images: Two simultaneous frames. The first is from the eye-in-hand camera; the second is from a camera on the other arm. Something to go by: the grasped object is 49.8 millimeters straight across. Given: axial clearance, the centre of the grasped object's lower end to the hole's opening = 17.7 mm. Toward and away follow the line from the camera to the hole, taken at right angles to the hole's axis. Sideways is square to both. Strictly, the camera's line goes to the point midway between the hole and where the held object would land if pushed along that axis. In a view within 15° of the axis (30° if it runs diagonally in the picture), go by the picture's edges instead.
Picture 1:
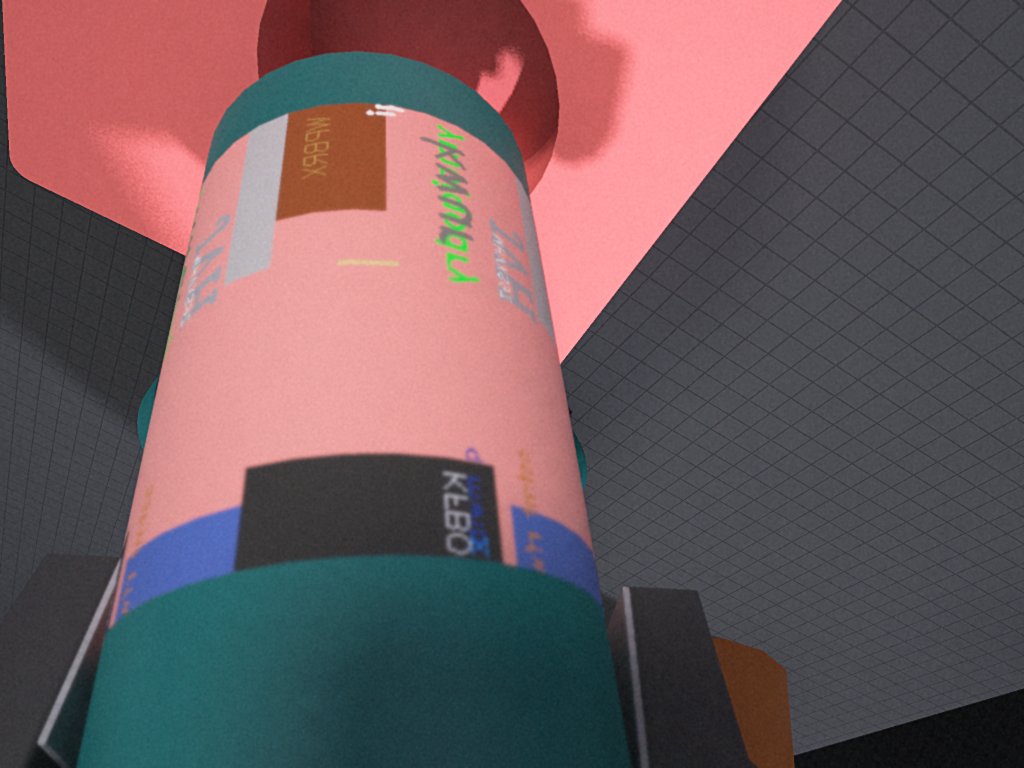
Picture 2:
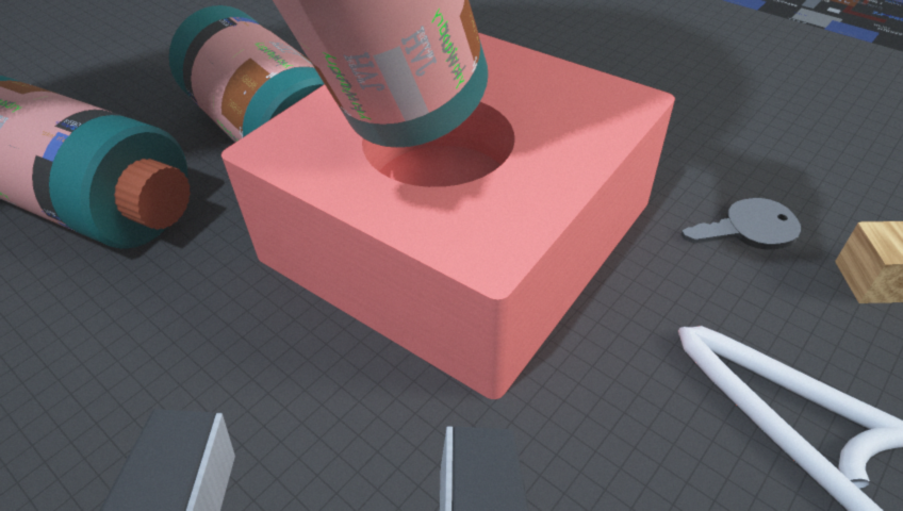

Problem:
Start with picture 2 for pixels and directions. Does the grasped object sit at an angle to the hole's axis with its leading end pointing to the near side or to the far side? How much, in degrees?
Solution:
Far side, 14°
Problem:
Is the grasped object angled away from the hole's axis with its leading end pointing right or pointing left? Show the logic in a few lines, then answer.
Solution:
Leading end at (416, 90)
30 mm back along its center line: (385, 21)
If it were straight, that would be at (409, 2)
The difference has a component of 25.0 px left
At about 3.38 px/mm, that's 25.0 / 3.38 = 7.4 mm
Its tail end leans asin(7.4 / 30) = 14° that way, so its leading end points right
Answer: Right
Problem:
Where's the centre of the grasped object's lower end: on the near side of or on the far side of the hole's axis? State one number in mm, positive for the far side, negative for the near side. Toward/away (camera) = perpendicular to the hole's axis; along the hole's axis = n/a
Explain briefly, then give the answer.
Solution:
Picture 2: leading end at (416, 90), hole at (438, 137)
Picture 1: leading end at (373, 190), hole at (406, 104)
Let g be the gap along the axis, d the offset away from picture 2's camera, and s the offset to the right in picture 2
s ≈ -6.5 mm
In picture 2 it looks 15.7 mm out along the axis: 0.81 g + 0.59 d + 0.01 s = 15.7
In picture 1 it looks 3.6 mm across the axis (right is positive): -0.62 d - 0.78 s = 3.6
Solving: g = 17.7 mm, d = 2.4 mm
Answer: 2.4
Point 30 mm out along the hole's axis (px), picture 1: (345, 189)
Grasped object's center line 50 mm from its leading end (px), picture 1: (371, 456)
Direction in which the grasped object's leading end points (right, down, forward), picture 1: [-0.10, -0.81, 0.58]
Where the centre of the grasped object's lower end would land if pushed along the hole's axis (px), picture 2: (419, 134)
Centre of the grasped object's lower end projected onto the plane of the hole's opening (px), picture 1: (405, 141)
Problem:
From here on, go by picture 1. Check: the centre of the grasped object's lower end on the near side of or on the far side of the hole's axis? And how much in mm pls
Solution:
Far side, 6.0 mm
